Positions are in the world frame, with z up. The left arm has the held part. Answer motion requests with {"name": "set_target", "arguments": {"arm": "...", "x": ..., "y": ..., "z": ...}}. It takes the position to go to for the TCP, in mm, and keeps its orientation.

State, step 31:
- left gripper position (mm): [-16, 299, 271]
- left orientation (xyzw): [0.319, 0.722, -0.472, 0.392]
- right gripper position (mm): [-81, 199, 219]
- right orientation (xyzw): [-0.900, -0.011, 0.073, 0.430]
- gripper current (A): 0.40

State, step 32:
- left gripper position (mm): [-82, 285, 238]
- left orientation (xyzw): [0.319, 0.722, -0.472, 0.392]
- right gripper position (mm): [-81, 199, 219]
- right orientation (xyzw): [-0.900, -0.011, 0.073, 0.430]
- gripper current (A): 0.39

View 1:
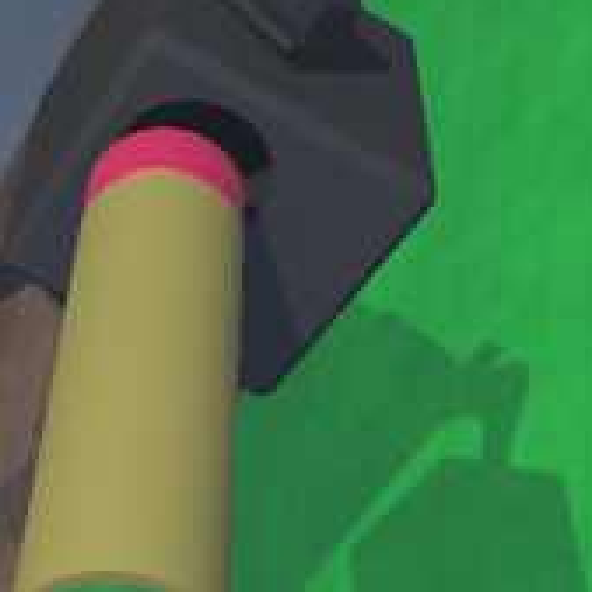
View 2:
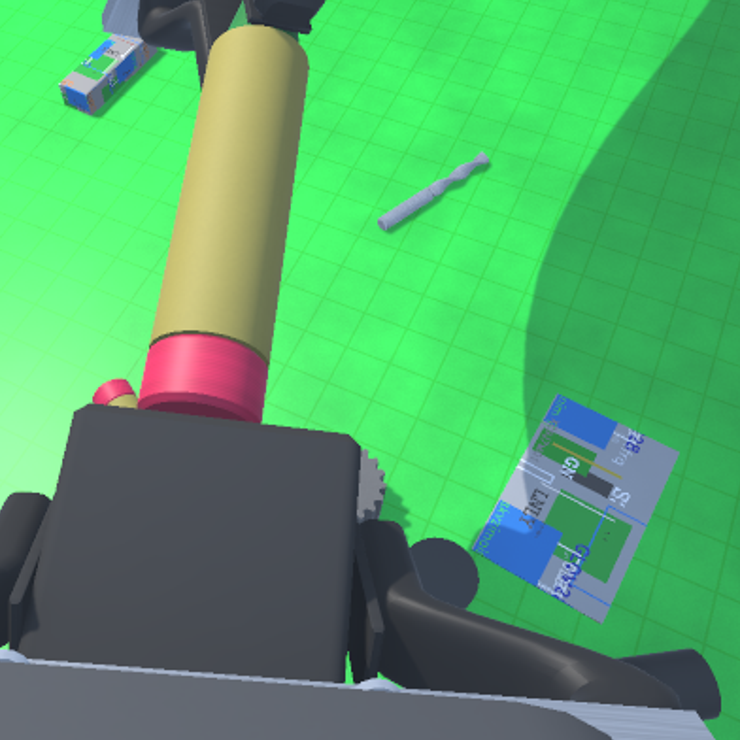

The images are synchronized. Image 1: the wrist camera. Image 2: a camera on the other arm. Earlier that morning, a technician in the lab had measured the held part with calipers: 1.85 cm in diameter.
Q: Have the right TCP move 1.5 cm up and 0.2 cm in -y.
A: {"name": "set_target", "arguments": {"arm": "right", "x": -81, "y": 197, "z": 234}}

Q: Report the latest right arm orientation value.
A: [-0.900, -0.011, 0.073, 0.430]
